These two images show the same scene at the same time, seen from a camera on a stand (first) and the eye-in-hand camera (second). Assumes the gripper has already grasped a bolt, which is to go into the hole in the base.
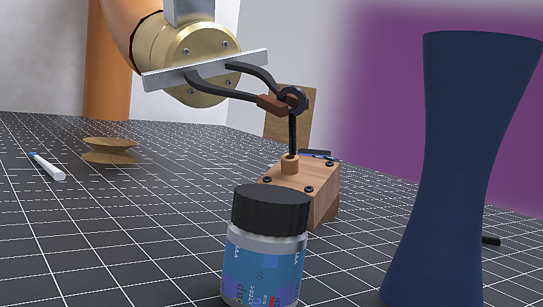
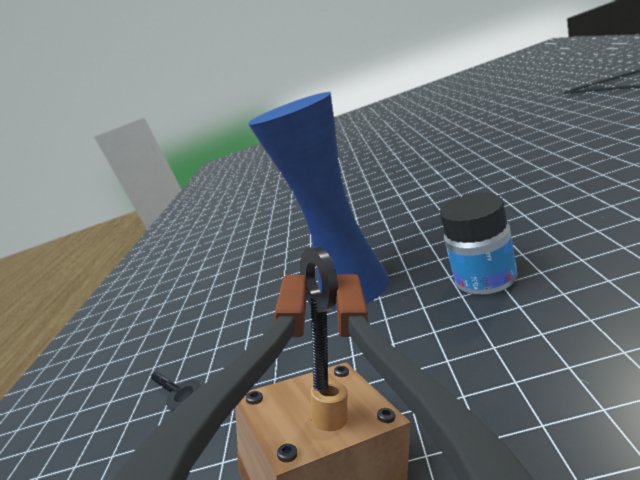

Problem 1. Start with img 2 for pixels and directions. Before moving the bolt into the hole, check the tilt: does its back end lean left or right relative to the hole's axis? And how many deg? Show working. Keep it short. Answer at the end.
Tip at x=320, y=387
30 mm back along its center line: x=318, y=298
If it were straight, that would be at x=320, y=298
The difference has a component of 1.7 px left
At about 3.39 px/mm, that's 1.7 / 3.39 = 0.5 mm
Its back end leans asin(0.5 / 30) = 1° that way, so its tip points right
So: Left, 1°
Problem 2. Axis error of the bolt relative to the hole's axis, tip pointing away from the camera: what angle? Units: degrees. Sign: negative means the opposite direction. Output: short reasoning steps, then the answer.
If it were straight, the bolt would be seen about 56° from end-on
It's seen about 55° from end-on
Its back end leans 56 - 55 = 1° toward the camera, so its tip points away from the camera
So: 1
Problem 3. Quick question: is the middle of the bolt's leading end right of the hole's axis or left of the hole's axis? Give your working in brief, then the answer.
Tip at x=320, y=387, hole at x=329, y=390
Gap along the axis ≈ 1.1 mm
Pushed straight in, it lands at x=320, y=390
Its miss has a component of 8.4 px left
Scale that way ≈ 3.18 px/mm
Offset = 8.4 / 3.18 = 2.6 mm
So: Left
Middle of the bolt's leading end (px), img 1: x=292, y=153
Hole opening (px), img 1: x=289, y=156
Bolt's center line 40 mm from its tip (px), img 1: x=292, y=94
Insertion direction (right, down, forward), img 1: [0.03, 0.89, 0.46]
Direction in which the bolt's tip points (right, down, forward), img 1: [0.03, 0.89, 0.45]
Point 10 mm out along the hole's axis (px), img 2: x=329, y=361
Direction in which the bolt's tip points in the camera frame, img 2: [0.02, 0.96, 0.27]
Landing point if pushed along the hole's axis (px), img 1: x=292, y=155
